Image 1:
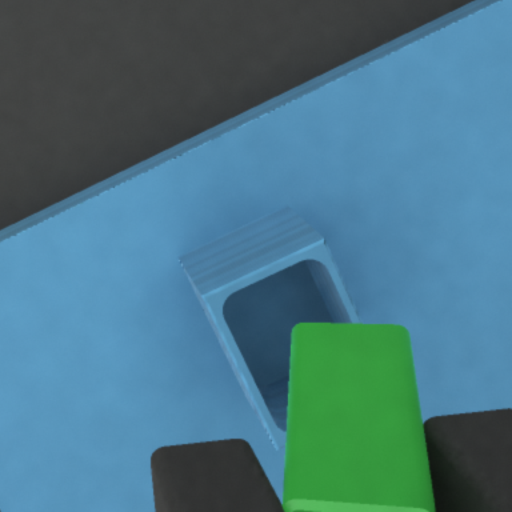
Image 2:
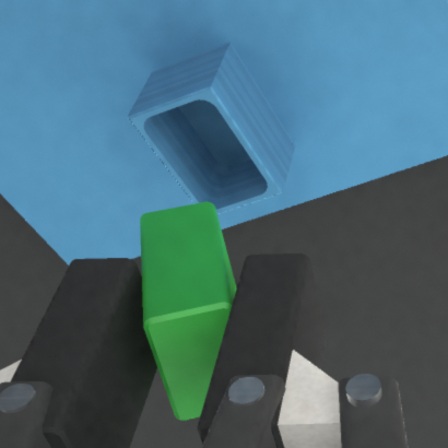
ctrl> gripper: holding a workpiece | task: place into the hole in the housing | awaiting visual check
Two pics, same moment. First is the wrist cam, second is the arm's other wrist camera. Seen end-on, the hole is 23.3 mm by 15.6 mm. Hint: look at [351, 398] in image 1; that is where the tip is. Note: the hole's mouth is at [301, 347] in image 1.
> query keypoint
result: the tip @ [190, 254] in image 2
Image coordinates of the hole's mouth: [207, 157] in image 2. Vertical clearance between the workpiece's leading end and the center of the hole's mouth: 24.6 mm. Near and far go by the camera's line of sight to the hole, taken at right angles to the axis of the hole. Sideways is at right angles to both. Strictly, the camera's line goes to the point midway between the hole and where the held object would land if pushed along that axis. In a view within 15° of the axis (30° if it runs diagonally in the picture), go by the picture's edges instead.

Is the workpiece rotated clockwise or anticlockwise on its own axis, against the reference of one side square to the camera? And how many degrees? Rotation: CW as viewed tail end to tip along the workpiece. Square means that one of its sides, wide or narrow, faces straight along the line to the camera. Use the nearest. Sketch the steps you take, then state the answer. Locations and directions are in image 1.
Across its tip, its midline runs from [300, 396] to [404, 400]
Square to the camera, that would run from [300, 396] to [404, 400]
So it's rolled about 0°
Answer: 0 deg
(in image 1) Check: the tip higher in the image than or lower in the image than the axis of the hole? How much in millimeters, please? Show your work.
Tip at [351, 398], hole at [301, 347]
Gap along the axis ≈ 24.6 mm
Pushed straight in, it lands at [289, 320]
Its miss has a component of 27.7 px toward the top of the picture
Scale that way ≈ 6.79 px/mm
Offset = 27.7 / 6.79 = 4.1 mm
Answer: Higher, 4.1 mm
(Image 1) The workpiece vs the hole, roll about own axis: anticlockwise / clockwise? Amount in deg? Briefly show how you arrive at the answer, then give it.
Across its tip, its midline runs from [300, 396] to [404, 400]
Matched to the hole, that would run from [304, 410] to [401, 386]
So it's rolled about 20° clockwise
Answer: Clockwise, 20 deg
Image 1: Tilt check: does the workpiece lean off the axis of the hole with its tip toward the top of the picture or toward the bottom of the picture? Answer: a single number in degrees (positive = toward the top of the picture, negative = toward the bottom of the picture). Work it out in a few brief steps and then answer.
Tip at [351, 398]
10 mm back along its center line: [354, 450]
If it were straight, that would be at [385, 439]
The difference has a component of 13.2 px toward the bottom of the picture
At about 8.64 px/mm, that's 13.2 / 8.64 = 1.5 mm
Its tail end leans asin(1.5 / 10) = 9° that way, so its tip points toward the top of the picture
Answer: +9
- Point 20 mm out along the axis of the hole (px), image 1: [351, 412]
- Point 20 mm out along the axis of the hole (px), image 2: [182, 220]
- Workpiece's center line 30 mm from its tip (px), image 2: [202, 355]
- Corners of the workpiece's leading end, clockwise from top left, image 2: [142, 215], [210, 202], [233, 290], [171, 303]
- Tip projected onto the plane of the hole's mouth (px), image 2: [219, 175]
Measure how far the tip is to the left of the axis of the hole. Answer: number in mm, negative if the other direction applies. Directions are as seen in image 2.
-3.3
